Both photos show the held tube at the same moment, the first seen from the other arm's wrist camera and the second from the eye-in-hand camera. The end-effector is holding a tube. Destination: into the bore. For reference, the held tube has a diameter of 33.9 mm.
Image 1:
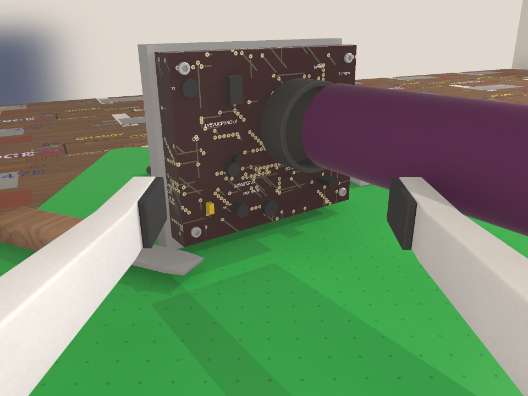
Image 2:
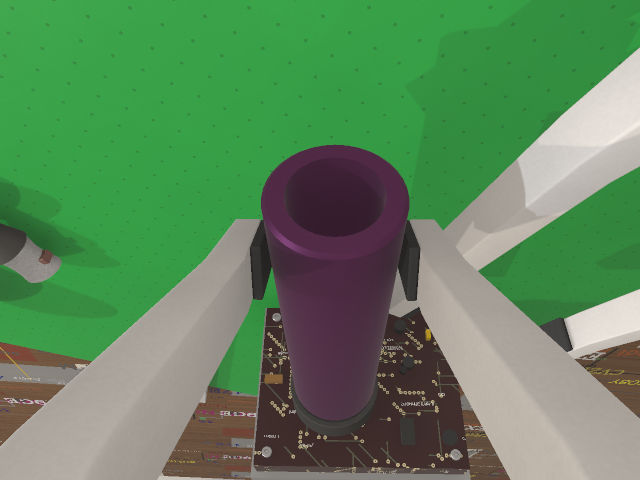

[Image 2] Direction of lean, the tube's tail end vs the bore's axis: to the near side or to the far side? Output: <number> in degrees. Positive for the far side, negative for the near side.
0
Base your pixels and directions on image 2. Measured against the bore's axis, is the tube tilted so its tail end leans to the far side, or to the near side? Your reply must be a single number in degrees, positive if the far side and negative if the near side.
0
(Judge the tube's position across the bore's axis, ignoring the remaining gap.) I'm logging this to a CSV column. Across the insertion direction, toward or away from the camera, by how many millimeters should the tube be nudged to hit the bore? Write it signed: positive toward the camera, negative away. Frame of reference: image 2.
-2.2
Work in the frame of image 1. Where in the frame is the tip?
(334, 126)
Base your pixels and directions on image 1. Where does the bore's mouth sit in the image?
(318, 128)
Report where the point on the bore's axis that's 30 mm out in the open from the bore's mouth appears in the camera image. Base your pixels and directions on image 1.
(372, 141)
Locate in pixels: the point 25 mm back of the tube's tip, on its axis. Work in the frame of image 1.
(382, 137)
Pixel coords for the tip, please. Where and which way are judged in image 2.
(334, 379)
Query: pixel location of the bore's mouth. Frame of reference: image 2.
(334, 382)
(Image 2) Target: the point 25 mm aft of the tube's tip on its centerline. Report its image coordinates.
(334, 357)
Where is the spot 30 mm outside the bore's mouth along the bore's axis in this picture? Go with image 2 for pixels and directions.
(334, 356)
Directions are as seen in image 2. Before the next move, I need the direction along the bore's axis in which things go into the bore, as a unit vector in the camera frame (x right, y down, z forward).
[0.02, 0.57, 0.82]
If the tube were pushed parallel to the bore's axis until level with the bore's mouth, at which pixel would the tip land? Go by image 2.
(334, 387)
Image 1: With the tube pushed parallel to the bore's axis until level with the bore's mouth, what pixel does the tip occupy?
(318, 123)
